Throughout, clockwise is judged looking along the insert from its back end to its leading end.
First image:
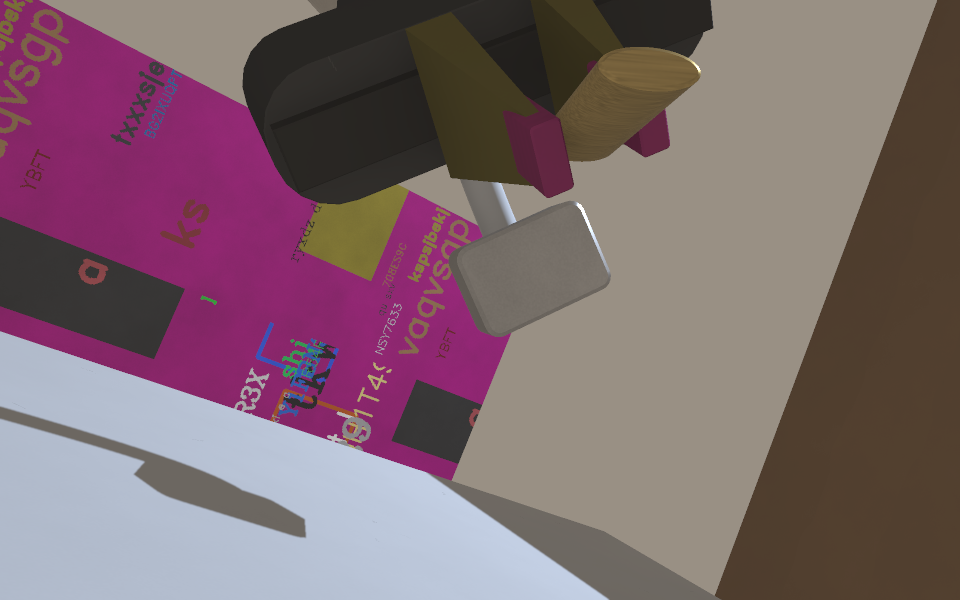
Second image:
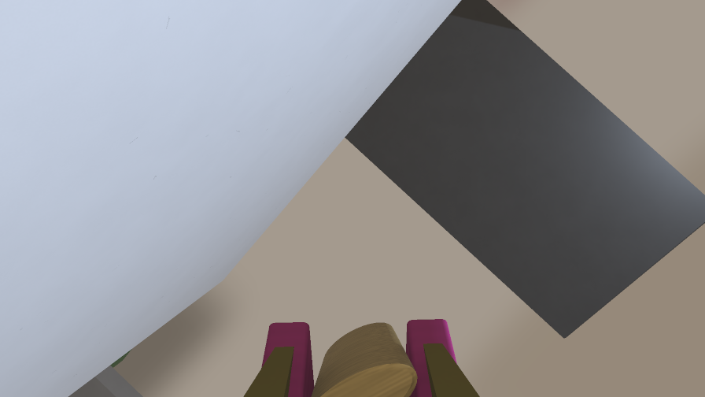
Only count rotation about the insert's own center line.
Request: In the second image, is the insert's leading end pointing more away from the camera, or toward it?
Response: away
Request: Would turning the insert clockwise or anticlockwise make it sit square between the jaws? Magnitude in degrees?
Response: clockwise, 26°
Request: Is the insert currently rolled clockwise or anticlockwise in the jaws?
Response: anticlockwise
